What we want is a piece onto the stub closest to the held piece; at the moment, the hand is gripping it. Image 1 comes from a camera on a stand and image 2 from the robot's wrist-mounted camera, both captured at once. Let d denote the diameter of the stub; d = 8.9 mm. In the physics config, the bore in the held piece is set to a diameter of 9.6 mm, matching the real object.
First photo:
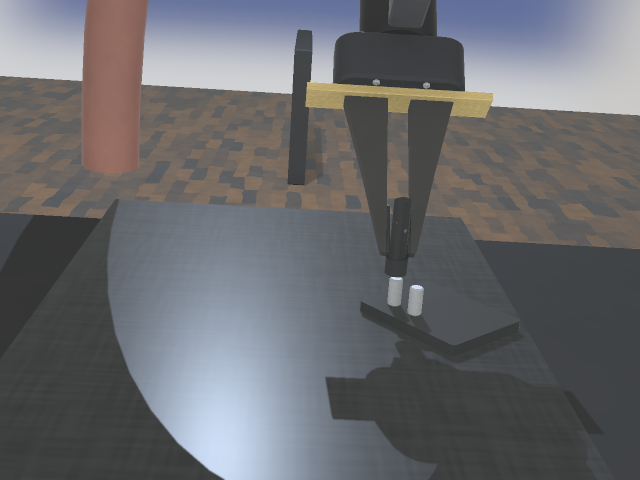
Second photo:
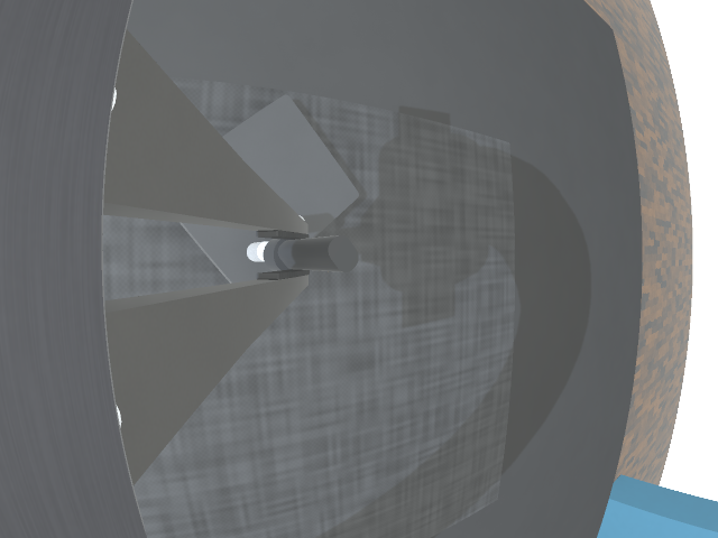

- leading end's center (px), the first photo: (395, 272)
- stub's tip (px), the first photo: (396, 278)
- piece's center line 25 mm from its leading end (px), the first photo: (399, 236)
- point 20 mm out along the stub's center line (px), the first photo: (399, 249)
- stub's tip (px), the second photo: (267, 251)
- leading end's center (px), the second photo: (279, 254)
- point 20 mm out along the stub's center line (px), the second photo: (283, 250)
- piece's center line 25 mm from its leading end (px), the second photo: (306, 254)
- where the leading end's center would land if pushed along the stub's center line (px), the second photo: (275, 255)
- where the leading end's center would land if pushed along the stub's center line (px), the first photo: (394, 280)

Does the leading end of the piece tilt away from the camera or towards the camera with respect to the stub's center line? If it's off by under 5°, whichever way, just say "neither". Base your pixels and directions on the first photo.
neither

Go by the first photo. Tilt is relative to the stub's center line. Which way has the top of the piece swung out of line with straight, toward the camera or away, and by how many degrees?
Toward the camera, 3°

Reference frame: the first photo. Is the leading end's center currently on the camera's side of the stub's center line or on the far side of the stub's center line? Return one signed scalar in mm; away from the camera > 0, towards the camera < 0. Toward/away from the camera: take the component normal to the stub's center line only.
-3.7

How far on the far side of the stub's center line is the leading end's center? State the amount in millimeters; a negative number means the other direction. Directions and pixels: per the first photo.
-3.7

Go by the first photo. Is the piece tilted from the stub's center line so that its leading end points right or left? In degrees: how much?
1° left

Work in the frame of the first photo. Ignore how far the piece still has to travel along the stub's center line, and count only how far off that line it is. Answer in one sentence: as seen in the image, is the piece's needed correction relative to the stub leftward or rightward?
Its needed correction is rightward.

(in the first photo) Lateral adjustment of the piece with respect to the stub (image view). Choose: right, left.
Right

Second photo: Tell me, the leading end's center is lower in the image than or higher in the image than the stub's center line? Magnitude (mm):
1.6 mm lower

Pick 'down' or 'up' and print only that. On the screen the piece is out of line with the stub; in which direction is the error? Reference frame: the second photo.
down
